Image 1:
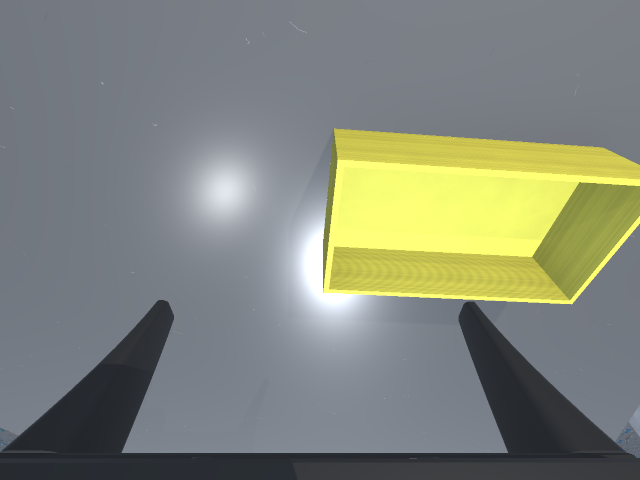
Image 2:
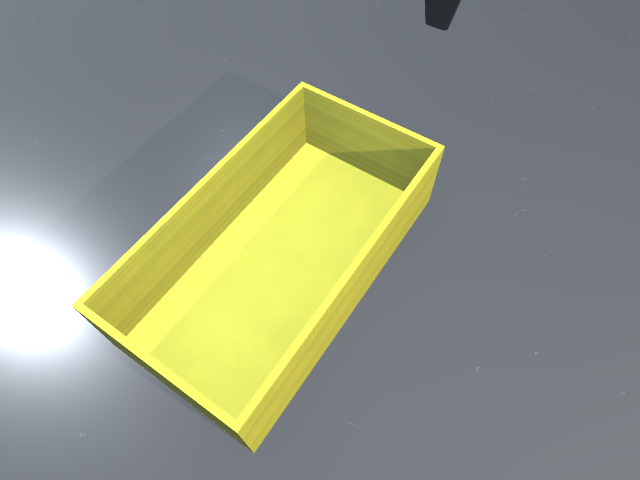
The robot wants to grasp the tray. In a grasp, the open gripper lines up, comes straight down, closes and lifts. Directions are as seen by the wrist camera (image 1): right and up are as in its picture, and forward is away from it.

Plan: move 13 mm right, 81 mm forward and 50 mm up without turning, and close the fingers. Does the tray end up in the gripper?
No

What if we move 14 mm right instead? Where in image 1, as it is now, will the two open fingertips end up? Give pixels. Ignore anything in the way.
[216, 308] and [505, 310]

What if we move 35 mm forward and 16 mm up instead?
[210, 254] and [423, 255]

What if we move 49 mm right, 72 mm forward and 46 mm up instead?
[324, 195] and [489, 197]

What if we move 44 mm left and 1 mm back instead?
[30, 308] and [324, 309]

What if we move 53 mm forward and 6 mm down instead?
[223, 297] and [411, 298]

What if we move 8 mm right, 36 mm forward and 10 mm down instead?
[230, 312] and [441, 313]

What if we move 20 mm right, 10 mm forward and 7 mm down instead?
[243, 323] and [505, 324]

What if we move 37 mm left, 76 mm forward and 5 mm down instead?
[171, 287] and [333, 287]
